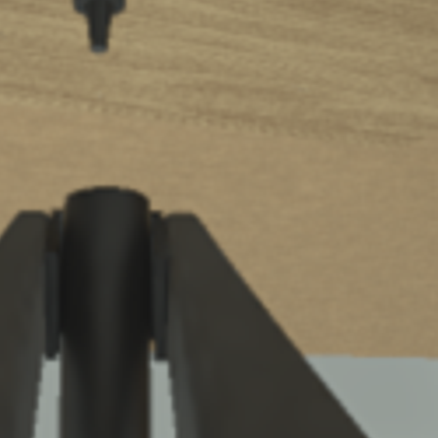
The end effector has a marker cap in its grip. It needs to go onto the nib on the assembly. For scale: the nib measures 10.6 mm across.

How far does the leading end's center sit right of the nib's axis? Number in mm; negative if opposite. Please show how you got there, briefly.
Leading end at (107, 199), nib at (98, 49)
Gap along the axis ≈ 26.1 mm
Pushed straight on, it lands at (108, 60)
Its miss has a component of 9.7 px right
Scale that way ≈ 5.67 px/mm
Offset = 9.7 / 5.67 = 1.7 mm
=> 1.7
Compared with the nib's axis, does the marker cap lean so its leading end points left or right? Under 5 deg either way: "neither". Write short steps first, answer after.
Leading end at (107, 199)
30 mm back along its center line: (105, 382)
If it were straight, that would be at (105, 382)
The difference has a component of 0.0 px right
At about 6.41 px/mm, that's 0.0 / 6.41 = 0.0 mm
Its back end leans asin(0.0 / 30) = 0° that way
=> neither
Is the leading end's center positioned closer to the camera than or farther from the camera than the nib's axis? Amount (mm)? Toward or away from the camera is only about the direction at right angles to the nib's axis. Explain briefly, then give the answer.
Leading end at (107, 199), nib at (98, 49)
Gap along the axis ≈ 26.1 mm
Pushed straight on, it lands at (108, 60)
Its miss has a component of 10.7 px farther from the camera
Scale that way ≈ 2.56 px/mm
Offset = 10.7 / 2.56 = 4.2 mm
=> 4.2 mm farther
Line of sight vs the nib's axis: 63 deg
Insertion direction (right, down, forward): [0.02, -0.92, 0.40]
